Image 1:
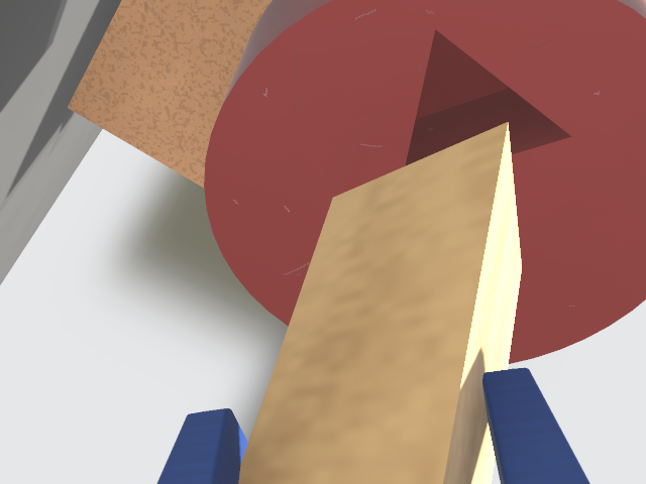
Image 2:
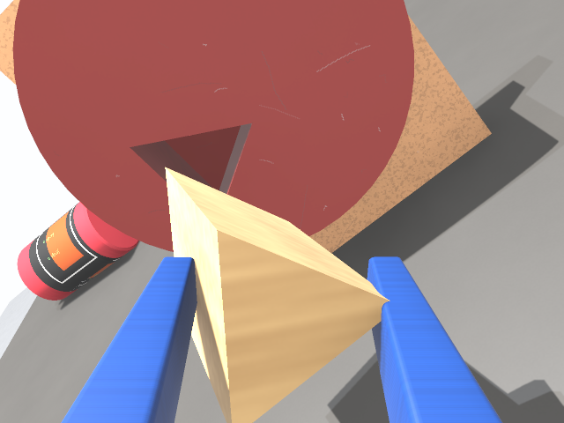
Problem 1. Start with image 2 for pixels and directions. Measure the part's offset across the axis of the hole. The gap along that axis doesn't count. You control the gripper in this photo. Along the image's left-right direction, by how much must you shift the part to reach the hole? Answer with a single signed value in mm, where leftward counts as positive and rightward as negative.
+6.5 mm
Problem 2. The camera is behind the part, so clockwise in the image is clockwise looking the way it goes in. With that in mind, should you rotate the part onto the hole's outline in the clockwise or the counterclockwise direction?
Rotate it in the counterclockwise direction.
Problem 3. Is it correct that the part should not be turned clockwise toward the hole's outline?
Yes
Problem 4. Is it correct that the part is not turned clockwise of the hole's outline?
No
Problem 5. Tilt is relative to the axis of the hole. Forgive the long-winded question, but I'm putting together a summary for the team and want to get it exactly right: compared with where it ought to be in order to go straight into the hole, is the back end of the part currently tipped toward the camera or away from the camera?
Toward
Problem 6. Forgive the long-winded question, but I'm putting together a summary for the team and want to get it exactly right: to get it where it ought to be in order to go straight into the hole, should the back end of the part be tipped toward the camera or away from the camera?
Away
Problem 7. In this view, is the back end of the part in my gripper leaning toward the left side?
No
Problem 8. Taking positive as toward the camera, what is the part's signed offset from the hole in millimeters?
-5.0 mm
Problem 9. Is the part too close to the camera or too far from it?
Too far
